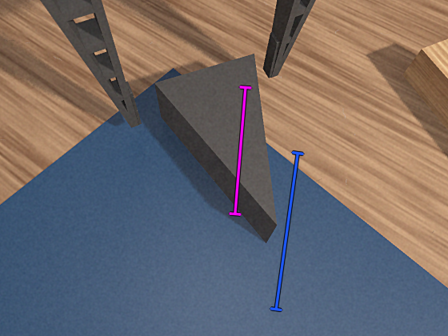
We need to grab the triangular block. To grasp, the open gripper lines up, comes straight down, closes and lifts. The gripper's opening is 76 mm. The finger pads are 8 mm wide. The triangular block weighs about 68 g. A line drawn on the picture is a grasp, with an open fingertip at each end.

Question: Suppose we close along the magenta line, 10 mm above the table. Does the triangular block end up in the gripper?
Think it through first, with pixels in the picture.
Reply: Open fingertips: (235, 213) and (245, 87)
Way in: a finger hits the triangular block at (255, 61).
Answer: No.
